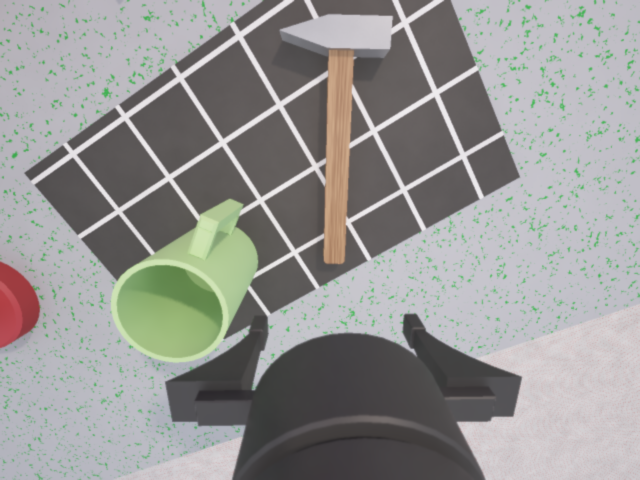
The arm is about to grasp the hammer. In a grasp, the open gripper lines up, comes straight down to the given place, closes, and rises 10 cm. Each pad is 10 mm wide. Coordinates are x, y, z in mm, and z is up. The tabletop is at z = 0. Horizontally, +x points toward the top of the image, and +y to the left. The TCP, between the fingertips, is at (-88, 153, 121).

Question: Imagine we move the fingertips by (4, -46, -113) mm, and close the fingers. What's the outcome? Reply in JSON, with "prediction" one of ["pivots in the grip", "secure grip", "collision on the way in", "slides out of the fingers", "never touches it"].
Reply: {"prediction": "collision on the way in"}

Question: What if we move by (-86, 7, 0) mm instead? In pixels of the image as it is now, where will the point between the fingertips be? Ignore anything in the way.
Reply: (323, 440)

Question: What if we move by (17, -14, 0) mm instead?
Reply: (361, 297)

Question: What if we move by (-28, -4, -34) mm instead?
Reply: (337, 331)

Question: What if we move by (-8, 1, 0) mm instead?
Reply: (333, 335)
